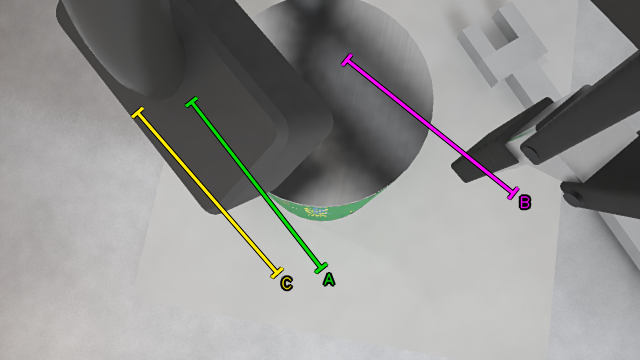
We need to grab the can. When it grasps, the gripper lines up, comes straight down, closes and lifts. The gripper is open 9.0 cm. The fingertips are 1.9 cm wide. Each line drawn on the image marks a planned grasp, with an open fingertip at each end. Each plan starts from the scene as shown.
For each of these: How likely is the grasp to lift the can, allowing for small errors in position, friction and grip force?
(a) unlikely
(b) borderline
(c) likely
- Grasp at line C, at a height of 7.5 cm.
a
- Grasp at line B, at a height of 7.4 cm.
a
